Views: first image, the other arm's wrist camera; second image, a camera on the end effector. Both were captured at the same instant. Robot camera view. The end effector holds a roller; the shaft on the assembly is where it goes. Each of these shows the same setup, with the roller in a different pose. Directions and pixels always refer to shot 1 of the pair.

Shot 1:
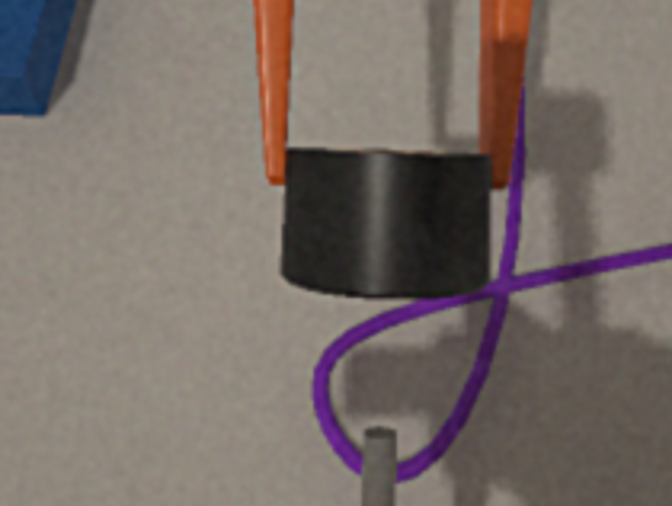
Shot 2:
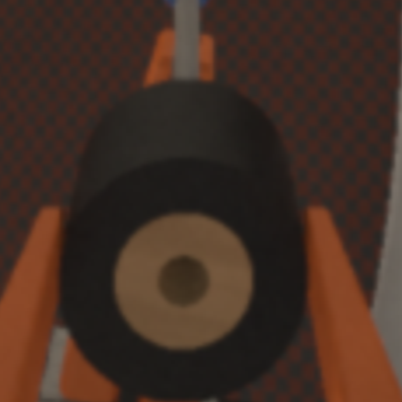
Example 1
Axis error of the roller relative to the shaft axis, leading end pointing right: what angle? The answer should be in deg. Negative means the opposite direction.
0
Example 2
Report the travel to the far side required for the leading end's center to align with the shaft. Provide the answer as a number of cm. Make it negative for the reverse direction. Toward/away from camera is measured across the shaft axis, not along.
0.00
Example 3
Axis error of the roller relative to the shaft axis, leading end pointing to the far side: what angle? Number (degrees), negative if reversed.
0
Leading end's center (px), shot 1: [385, 279]
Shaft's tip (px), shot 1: [380, 432]
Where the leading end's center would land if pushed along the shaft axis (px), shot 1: [380, 432]

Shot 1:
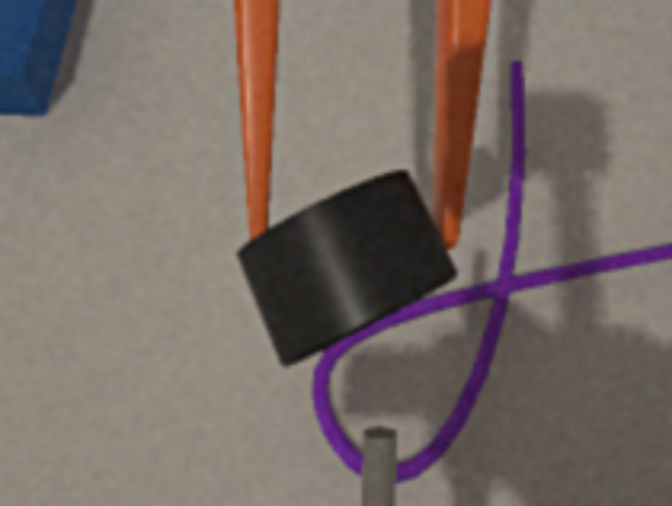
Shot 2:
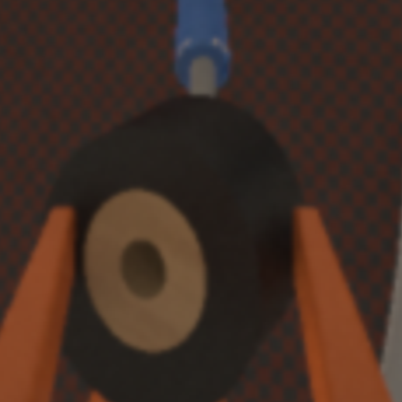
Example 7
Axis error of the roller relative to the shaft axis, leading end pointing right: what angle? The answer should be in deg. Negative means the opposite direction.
28
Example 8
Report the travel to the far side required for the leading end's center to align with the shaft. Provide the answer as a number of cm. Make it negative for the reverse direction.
-0.98
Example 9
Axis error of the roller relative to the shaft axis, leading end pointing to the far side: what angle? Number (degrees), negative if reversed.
-11
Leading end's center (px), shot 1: [373, 321]
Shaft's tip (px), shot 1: [380, 432]
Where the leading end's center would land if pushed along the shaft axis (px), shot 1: [370, 410]

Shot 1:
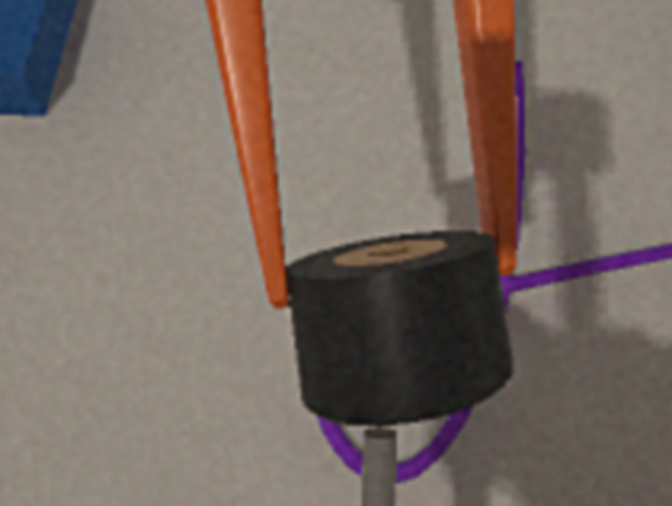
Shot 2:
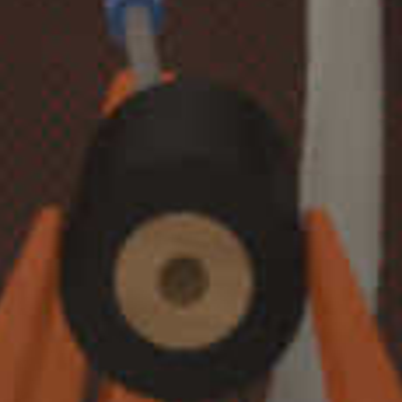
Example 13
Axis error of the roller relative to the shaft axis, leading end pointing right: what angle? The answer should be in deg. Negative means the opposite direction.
10
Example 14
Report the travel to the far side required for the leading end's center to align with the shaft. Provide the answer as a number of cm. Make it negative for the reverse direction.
0.01
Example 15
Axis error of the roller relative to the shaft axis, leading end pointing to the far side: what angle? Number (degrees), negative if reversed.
2
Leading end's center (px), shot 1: [408, 383]
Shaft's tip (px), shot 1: [380, 432]
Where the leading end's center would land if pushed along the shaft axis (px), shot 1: [407, 434]

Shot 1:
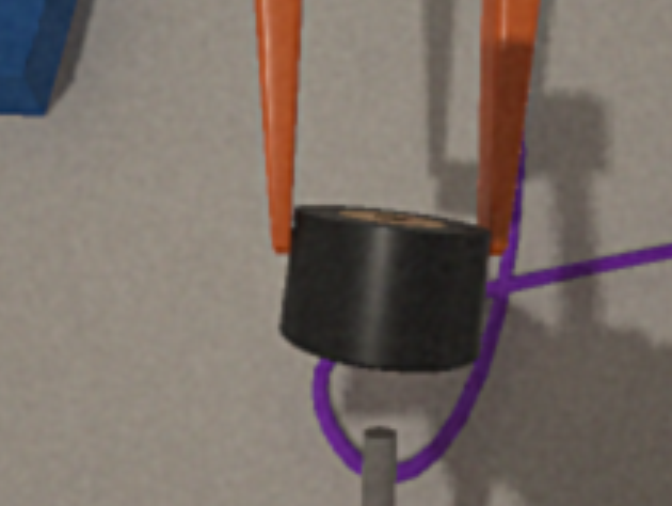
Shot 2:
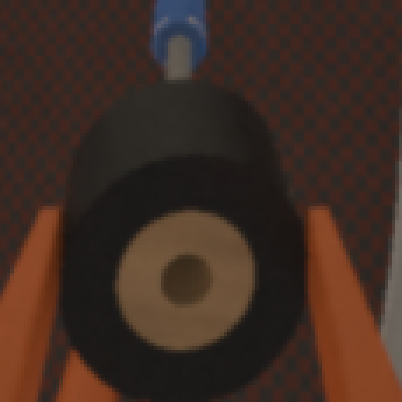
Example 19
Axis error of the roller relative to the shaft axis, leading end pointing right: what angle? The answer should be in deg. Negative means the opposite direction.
-5
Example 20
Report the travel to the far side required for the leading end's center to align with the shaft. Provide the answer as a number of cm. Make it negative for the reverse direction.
-0.66
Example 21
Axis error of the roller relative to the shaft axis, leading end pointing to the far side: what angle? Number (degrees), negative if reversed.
-1
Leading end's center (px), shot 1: [378, 342]
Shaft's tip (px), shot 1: [380, 432]
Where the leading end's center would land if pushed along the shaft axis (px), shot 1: [376, 417]
